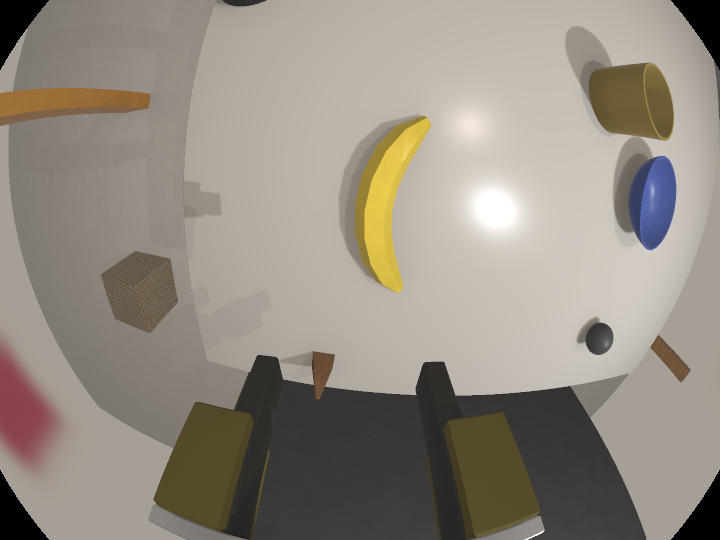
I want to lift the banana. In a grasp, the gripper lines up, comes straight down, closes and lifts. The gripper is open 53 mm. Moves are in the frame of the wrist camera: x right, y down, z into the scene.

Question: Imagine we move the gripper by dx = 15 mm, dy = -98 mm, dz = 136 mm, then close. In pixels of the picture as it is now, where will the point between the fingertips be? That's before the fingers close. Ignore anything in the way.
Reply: [372, 206]

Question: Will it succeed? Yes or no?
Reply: Yes
